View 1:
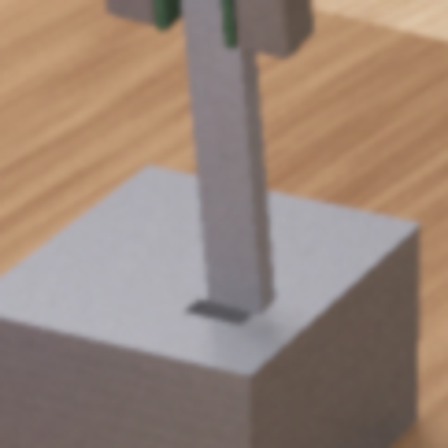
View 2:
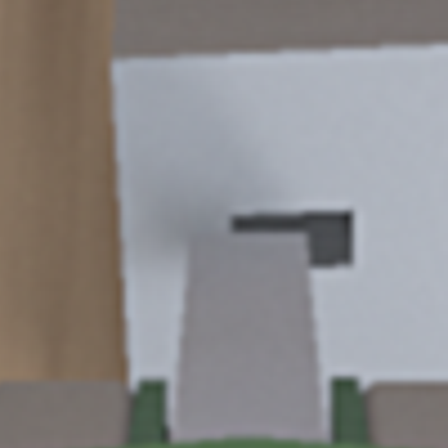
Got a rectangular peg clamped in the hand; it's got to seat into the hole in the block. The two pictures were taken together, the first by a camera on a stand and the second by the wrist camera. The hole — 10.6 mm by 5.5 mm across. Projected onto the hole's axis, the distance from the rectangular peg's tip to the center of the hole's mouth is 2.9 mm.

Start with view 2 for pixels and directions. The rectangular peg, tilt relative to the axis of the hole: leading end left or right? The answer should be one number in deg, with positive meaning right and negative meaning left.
1
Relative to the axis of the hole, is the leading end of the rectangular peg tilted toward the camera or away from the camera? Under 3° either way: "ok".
away
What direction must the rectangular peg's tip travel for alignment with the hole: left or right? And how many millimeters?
right, 4 mm
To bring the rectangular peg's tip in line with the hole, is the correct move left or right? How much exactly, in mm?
right, 4 mm
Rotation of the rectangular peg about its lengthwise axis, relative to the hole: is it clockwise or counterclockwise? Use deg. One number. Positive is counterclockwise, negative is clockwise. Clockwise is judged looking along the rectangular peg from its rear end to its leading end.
-2
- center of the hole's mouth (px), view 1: [219, 311]
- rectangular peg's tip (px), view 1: [241, 300]
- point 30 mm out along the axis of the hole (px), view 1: [216, 141]
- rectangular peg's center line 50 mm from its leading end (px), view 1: [220, 37]
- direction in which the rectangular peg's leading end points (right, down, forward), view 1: [0.03, 0.79, 0.61]
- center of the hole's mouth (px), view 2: [292, 241]
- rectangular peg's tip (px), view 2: [248, 260]
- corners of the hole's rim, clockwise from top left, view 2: [229, 214], [353, 209], [354, 266], [232, 272]
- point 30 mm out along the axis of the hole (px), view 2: [315, 411]
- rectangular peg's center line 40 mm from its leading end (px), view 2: [248, 414]
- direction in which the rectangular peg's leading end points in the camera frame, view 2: [0.01, -0.19, 0.98]
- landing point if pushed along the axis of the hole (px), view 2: [246, 246]
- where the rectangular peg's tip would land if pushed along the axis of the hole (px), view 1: [241, 316]
